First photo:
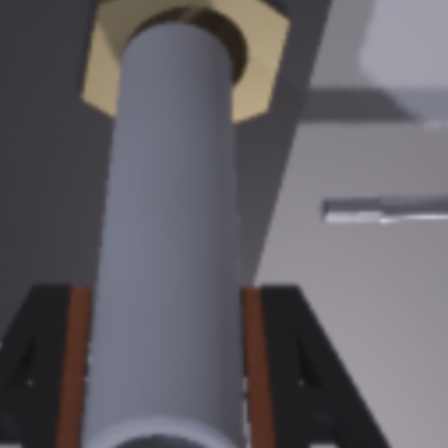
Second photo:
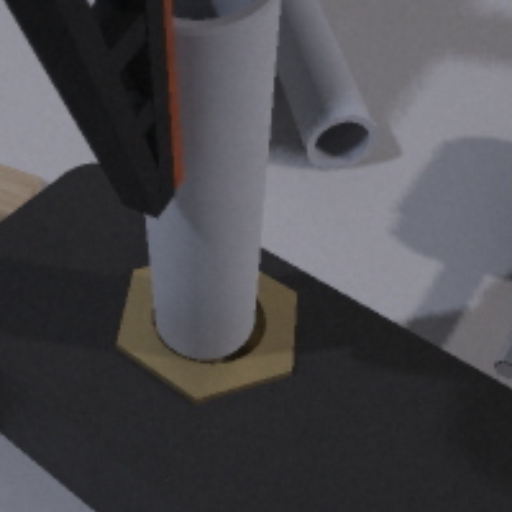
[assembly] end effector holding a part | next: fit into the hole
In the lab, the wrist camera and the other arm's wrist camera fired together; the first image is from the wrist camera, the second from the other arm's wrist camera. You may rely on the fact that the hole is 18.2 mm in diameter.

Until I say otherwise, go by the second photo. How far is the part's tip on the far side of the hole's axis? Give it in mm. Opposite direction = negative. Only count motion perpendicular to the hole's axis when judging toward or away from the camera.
-1.5
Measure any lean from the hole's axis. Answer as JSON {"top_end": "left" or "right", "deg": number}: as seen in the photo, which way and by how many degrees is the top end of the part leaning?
{"top_end": "left", "deg": 4}
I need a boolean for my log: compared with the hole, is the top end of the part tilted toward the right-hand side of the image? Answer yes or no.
no
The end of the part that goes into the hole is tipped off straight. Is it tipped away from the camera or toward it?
away
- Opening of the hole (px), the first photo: [185, 60]
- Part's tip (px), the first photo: [175, 69]
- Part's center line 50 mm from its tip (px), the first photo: [166, 360]
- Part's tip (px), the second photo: [204, 316]
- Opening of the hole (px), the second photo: [208, 317]
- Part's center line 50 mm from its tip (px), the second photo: [202, 80]
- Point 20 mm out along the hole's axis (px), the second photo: [219, 230]
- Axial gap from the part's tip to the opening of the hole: 2.2 mm
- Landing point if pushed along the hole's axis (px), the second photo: [203, 324]
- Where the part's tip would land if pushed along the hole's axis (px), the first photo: [173, 60]
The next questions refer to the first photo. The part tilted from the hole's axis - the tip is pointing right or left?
Right
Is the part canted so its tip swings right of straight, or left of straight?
Right
